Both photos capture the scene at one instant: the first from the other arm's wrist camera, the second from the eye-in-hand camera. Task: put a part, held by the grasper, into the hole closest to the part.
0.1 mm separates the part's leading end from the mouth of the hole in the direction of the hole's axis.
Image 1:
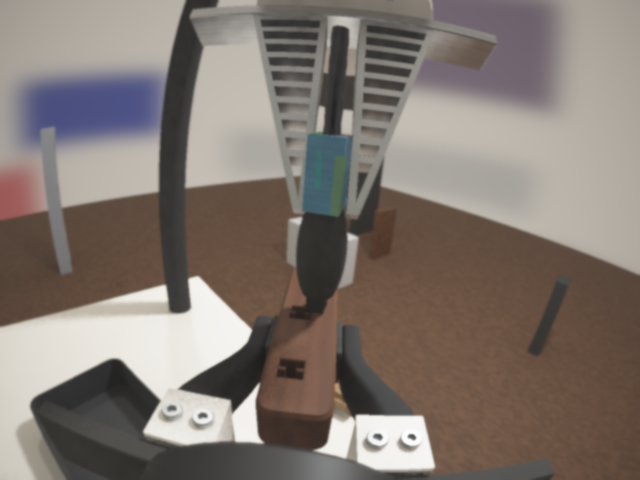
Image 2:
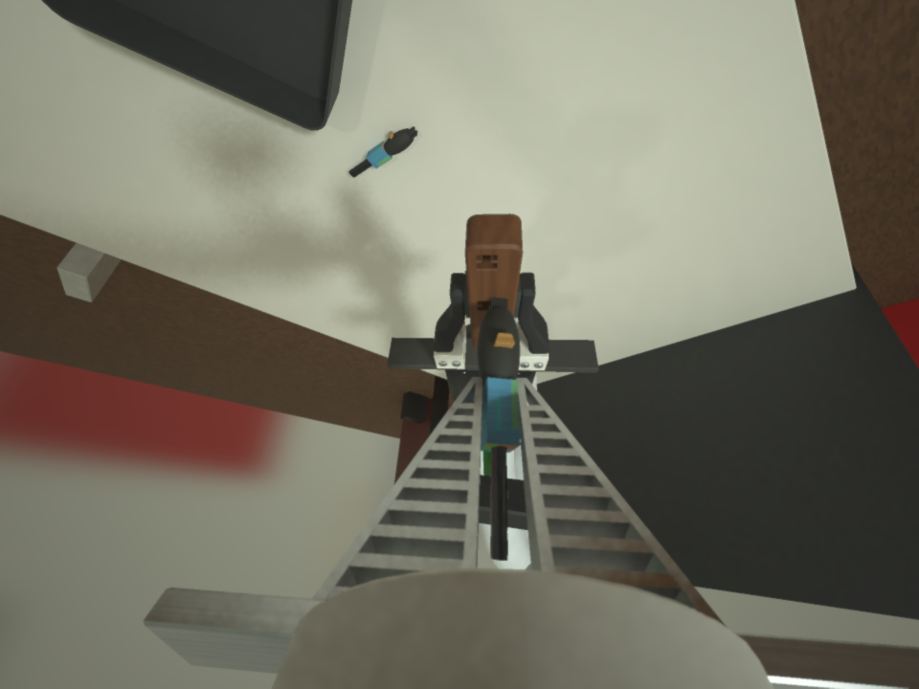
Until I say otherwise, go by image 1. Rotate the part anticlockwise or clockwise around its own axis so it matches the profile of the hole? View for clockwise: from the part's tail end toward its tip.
Anticlockwise
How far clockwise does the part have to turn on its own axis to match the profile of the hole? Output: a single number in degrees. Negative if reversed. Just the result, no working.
-10
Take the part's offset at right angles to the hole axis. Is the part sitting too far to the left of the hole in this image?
No
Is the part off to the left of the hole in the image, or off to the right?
It's off to the right.
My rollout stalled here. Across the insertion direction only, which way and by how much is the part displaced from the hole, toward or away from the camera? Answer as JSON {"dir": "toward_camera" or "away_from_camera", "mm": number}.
{"dir": "away_from_camera", "mm": 3}
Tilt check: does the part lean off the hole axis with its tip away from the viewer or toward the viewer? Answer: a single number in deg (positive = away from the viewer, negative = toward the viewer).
0
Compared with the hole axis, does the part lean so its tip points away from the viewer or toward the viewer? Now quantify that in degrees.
0°
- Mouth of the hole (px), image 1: (301, 312)
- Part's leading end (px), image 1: (316, 307)
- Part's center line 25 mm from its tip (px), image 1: (321, 246)
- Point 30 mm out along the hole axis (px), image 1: (306, 235)
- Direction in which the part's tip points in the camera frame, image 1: [-0.08, 0.92, 0.38]
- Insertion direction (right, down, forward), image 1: [-0.08, 0.92, 0.38]
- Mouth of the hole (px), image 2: (486, 306)
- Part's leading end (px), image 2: (498, 302)
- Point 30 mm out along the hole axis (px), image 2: (485, 367)
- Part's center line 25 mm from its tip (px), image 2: (498, 353)
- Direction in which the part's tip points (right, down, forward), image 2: [0.05, -0.89, 0.45]
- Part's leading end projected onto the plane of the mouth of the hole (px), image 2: (498, 301)
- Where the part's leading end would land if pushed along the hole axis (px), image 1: (316, 308)
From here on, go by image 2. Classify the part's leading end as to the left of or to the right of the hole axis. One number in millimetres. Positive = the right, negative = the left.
5
